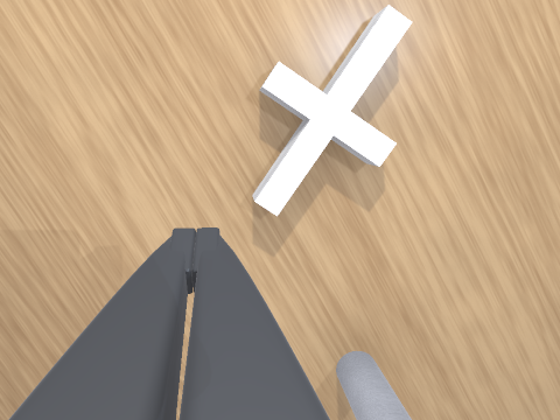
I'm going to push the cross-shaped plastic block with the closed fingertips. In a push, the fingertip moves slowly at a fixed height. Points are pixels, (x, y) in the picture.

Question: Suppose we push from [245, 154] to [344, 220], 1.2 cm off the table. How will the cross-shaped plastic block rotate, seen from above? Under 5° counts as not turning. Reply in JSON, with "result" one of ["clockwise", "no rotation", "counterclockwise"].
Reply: {"result": "counterclockwise"}
